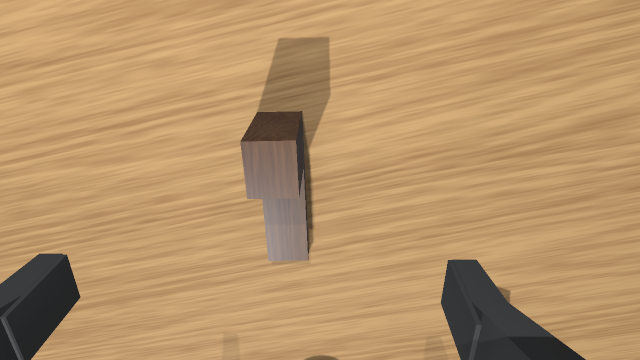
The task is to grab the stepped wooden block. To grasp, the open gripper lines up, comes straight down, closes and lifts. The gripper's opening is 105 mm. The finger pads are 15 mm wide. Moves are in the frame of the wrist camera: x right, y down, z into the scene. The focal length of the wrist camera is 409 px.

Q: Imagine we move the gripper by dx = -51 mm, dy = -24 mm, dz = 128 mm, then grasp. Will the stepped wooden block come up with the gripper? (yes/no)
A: no

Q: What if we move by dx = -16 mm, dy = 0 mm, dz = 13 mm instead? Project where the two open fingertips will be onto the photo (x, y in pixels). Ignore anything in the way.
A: (47, 266) and (380, 271)

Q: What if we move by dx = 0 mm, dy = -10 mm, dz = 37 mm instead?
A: (133, 226) and (413, 229)
